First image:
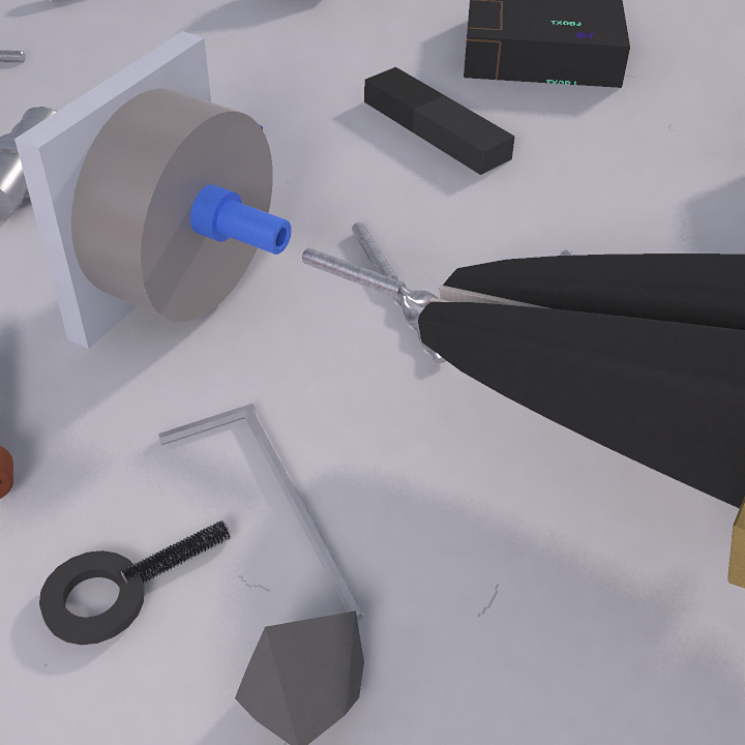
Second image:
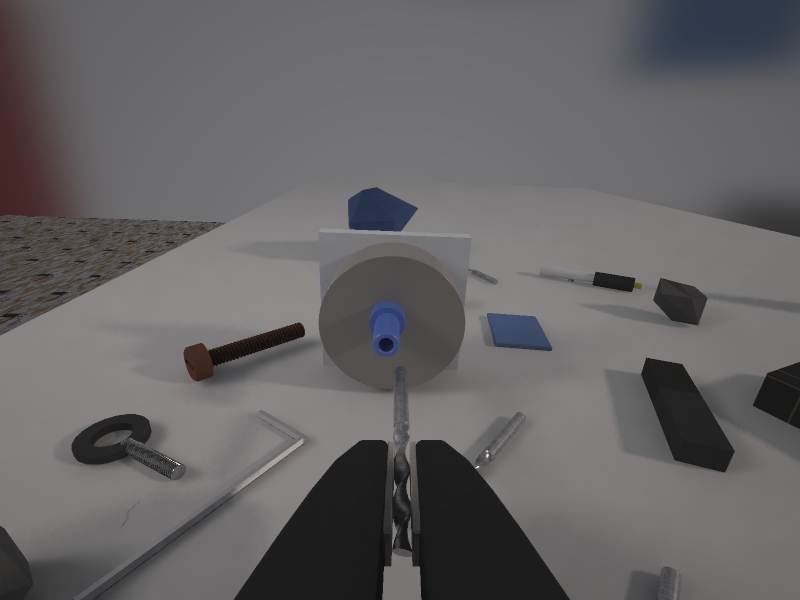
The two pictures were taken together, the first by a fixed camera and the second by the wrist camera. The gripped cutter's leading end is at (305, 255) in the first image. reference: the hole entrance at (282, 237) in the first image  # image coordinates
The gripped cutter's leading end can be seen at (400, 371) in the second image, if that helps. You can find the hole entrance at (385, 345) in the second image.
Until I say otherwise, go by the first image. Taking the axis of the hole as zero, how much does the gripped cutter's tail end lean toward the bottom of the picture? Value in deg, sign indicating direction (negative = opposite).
0
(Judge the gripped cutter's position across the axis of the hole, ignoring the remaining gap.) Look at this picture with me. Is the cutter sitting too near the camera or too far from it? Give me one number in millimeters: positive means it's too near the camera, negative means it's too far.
-9 mm
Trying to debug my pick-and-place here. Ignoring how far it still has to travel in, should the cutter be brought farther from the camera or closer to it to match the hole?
Closer
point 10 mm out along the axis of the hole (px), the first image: (316, 250)
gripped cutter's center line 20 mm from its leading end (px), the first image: (373, 280)
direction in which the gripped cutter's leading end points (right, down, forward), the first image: [-0.87, -0.35, 0.35]
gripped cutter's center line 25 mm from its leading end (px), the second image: (401, 420)
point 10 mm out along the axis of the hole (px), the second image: (385, 361)
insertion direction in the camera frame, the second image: [-0.01, -0.38, 0.93]
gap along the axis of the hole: 3 mm
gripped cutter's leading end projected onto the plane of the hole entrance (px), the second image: (400, 366)
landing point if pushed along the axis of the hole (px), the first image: (294, 251)
